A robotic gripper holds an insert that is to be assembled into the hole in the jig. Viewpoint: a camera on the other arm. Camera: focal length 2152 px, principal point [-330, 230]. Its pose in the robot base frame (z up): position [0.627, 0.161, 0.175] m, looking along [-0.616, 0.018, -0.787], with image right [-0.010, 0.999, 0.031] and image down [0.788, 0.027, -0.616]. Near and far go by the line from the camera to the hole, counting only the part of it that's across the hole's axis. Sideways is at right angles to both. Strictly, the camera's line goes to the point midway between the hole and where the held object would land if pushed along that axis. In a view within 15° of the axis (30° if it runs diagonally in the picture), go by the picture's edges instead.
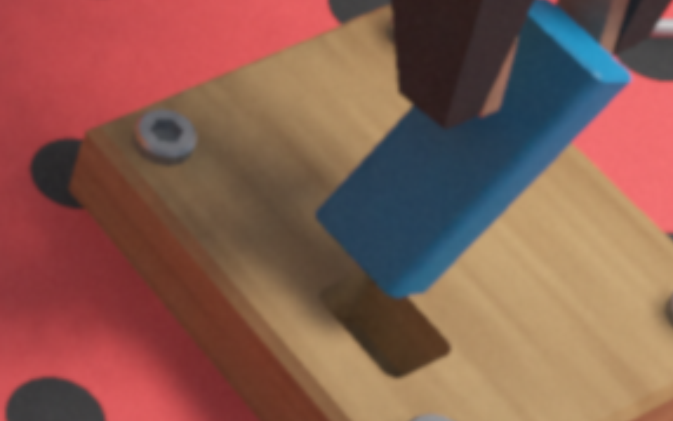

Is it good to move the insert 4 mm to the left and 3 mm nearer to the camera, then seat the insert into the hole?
Not yet. That move goes the wrong way. Swing the insert's back end 16 deg to the left and 27 deg nearer to the camera, pivoting on its bottom. Twist it 5 deg clockwise, as seen from its back end. Shift the insert 4 mm to the right and 3 mm nearer to the camera. Then push it straight in.
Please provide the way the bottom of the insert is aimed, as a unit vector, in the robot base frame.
[0.23, -0.46, -0.86]
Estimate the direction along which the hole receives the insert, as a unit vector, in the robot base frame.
[0.00, 0.00, -1.00]
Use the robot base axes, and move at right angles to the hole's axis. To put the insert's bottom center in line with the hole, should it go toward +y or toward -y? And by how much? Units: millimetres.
+y, 2 mm
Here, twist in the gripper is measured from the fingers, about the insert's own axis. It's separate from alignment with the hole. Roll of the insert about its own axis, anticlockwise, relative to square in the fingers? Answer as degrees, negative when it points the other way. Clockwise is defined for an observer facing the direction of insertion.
4
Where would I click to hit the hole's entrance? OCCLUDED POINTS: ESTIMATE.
[384, 321]
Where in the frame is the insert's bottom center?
[368, 254]
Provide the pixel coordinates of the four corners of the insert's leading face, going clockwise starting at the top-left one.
[308, 213], [347, 209], [427, 294], [390, 301]
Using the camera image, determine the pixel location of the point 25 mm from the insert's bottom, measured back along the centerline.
[551, 59]
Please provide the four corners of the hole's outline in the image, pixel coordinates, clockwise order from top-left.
[313, 293], [377, 263], [457, 350], [391, 382]
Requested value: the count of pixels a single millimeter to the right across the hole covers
11.0
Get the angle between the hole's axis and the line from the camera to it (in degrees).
40 deg
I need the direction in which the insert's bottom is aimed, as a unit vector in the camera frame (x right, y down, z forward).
[-0.48, 0.70, 0.53]
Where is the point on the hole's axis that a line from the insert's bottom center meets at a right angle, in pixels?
[397, 295]
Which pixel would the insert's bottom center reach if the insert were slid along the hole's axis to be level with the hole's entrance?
[355, 281]
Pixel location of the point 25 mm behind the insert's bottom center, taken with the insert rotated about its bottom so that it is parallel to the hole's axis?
[451, 77]
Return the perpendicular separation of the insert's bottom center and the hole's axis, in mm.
5 mm
